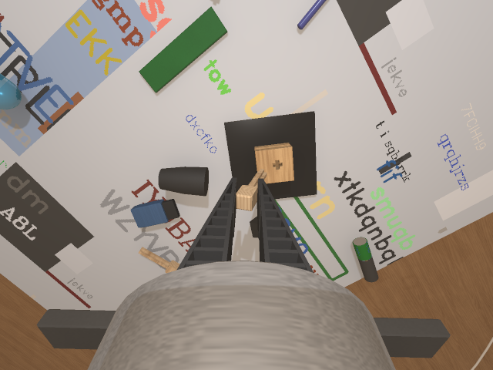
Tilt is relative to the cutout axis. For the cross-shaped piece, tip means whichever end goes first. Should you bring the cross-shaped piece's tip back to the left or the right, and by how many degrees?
The left, 17°
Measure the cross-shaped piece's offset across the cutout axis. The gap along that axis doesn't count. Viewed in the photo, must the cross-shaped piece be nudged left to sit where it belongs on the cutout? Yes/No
No
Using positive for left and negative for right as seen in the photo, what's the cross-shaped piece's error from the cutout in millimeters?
+13.7 mm
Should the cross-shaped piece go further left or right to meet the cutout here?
right
